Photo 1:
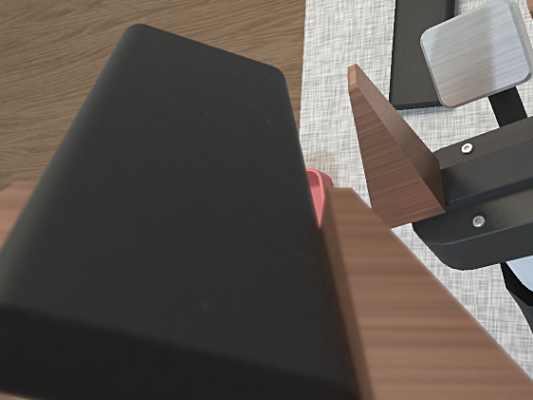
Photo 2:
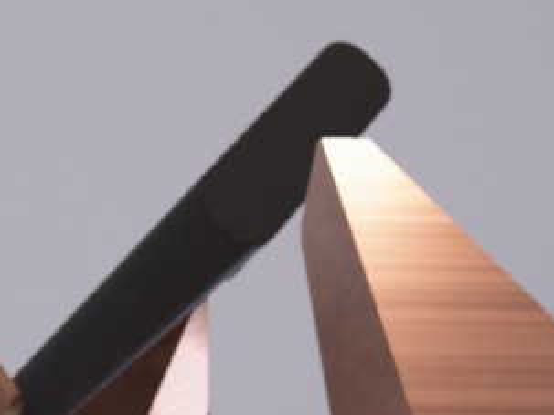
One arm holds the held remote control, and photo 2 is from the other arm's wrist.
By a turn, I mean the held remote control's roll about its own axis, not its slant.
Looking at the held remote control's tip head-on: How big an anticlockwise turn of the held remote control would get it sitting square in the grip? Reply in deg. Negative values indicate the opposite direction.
-17
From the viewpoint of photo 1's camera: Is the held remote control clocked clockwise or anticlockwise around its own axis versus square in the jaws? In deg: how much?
17 degrees clockwise
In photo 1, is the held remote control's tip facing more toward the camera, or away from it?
Away
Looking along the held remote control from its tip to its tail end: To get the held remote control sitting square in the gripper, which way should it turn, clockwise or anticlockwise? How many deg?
17 degrees clockwise
